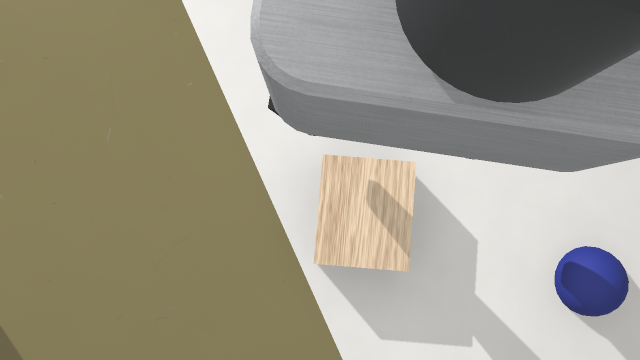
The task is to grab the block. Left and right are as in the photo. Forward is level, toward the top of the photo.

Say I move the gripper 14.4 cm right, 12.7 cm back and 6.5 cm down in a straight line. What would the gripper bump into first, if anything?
The block
